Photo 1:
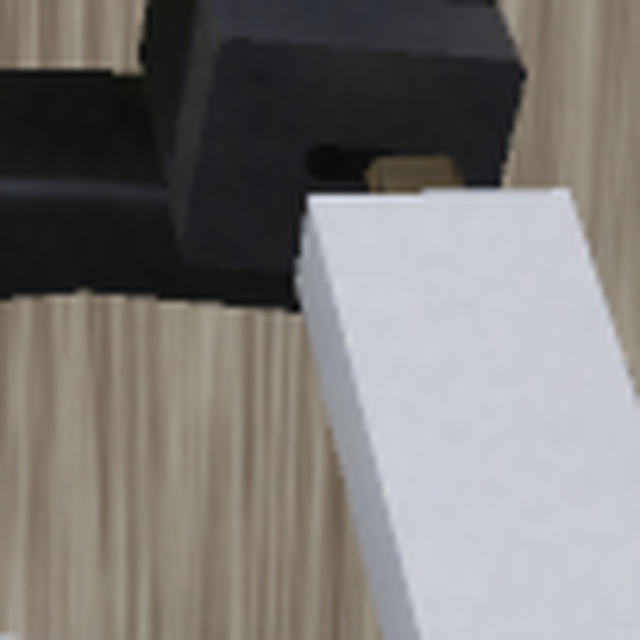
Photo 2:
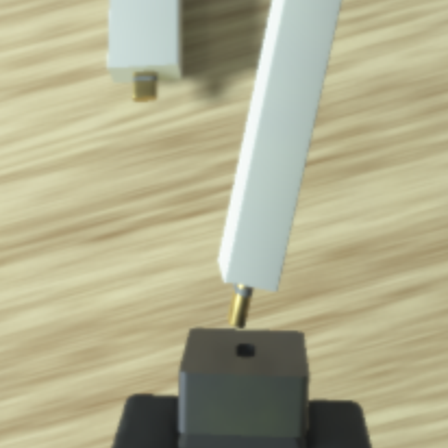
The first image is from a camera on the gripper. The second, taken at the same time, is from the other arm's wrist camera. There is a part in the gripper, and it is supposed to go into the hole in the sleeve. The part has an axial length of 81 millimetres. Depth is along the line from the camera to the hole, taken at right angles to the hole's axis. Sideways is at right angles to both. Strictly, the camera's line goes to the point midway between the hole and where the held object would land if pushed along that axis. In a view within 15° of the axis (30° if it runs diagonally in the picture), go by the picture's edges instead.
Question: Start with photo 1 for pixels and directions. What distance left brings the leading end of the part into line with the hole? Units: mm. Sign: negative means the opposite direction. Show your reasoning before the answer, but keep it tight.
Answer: Tip at [412, 169], hole at [351, 165]
Gap along the axis ≈ 2.2 mm
Pushed straight in, it lands at [405, 148]
Its miss has a component of 57.1 px right
Scale that way ≈ 20.53 px/mm
Offset = 57.1 / 20.53 = 2.8 mm
Final answer: 2.8

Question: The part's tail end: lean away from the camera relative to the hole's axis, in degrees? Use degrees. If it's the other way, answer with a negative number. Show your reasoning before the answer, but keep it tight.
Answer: Tip at [412, 169]
30 mm back along its center line: [532, 593]
If it were straight, that would be at [518, 494]
The difference has a component of 106.0 px away from the camera
At about 18.8 px/mm, that's 106.0 / 18.8 = 5.6 mm
Its tail end leans asin(5.6 / 30) = 11° that way, so its tip points towards the camera
Final answer: 11

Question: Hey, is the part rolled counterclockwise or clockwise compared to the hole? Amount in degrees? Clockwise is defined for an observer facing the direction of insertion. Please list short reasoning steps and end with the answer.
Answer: Across its tip, its midline runs from [366, 170] to [458, 168]
Matched to the hole, that would run from [367, 167] to [457, 171]
So it's rolled about 5° counterclockwise
Final answer: 5° counterclockwise

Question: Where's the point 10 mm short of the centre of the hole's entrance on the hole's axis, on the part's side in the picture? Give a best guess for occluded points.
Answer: [380, 262]

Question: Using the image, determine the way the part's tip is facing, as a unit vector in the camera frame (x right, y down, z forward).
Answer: [-0.06, -0.74, 0.67]

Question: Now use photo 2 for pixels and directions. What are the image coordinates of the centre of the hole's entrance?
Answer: [245, 350]

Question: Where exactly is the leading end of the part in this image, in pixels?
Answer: [235, 322]

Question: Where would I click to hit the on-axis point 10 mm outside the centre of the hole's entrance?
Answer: [248, 255]

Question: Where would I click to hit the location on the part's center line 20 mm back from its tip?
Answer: [276, 133]

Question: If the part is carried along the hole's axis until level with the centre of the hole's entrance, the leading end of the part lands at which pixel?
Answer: [235, 342]

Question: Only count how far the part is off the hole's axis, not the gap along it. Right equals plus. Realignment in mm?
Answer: 1.1 mm

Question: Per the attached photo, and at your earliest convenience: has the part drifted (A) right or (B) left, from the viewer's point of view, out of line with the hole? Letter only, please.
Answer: B
